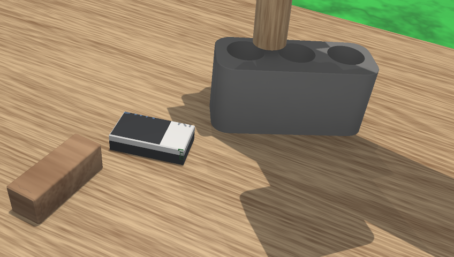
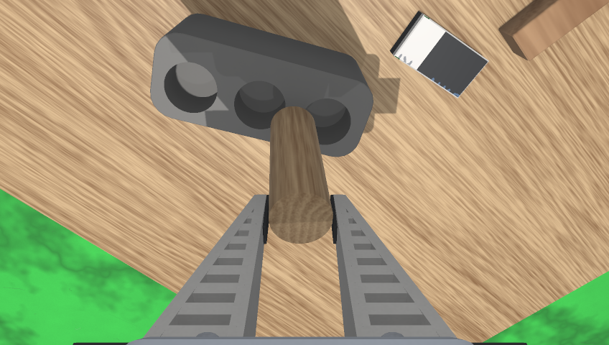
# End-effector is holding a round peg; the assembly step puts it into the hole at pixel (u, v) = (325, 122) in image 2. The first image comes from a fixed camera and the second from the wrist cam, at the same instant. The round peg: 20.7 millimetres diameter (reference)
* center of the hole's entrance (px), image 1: [245, 50]
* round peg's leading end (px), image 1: [269, 42]
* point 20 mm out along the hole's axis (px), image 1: [249, 20]
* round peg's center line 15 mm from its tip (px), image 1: [272, 19]
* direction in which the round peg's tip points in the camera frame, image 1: [-0.05, 0.79, 0.62]
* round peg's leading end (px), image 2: [292, 127]
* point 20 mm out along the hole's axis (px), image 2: [329, 141]
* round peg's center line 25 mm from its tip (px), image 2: [295, 153]
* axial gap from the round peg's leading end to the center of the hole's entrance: 3.8 mm
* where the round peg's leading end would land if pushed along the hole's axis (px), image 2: [292, 123]
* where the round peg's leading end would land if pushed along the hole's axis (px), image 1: [268, 47]
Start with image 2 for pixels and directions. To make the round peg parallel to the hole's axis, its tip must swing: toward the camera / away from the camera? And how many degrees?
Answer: away, 1°
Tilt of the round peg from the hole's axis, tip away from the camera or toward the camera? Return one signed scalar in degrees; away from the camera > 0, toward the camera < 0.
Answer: -1
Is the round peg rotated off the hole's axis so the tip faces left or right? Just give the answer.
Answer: left
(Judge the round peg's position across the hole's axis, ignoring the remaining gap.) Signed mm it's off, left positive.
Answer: 15.4 mm
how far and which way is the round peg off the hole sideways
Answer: 15.4 mm left
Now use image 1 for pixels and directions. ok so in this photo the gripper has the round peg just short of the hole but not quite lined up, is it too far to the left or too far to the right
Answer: too far to the right
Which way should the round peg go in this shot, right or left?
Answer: It should go left.
